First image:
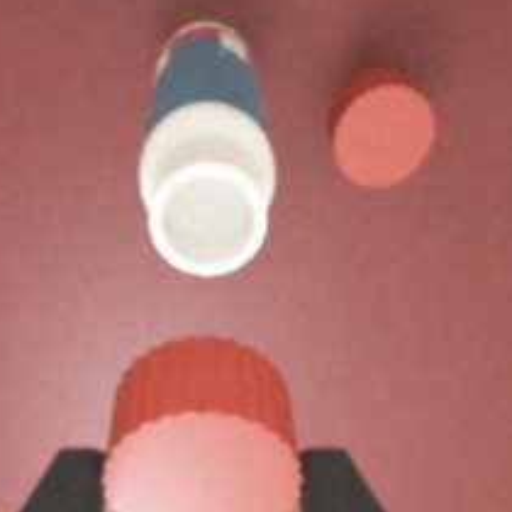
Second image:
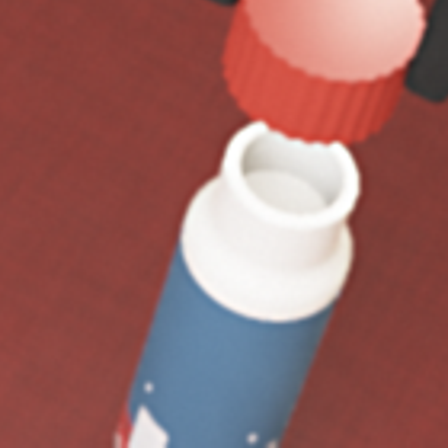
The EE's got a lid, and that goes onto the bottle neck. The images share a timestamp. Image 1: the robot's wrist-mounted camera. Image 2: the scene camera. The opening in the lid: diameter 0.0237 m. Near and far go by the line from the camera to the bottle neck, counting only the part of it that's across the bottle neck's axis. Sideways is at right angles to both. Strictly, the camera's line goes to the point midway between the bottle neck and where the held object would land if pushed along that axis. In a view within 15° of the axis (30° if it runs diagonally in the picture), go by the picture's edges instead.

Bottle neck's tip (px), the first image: [207, 222]
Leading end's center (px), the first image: [202, 408]
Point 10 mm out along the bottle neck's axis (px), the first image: [208, 247]
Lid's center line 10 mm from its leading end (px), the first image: [202, 452]
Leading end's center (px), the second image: [310, 74]
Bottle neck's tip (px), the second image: [292, 172]
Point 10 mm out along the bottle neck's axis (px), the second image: [304, 137]
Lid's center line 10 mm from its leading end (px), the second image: [323, 36]
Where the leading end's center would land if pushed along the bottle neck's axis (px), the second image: [259, 219]
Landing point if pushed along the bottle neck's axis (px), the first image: [202, 278]
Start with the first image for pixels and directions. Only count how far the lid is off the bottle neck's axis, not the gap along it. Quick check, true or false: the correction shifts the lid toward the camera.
True
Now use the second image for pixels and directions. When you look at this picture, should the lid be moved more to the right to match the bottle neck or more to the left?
right
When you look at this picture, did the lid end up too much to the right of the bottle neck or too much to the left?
left
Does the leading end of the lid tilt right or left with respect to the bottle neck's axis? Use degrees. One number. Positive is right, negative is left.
0
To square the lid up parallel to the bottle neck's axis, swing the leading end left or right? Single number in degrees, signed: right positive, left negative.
0
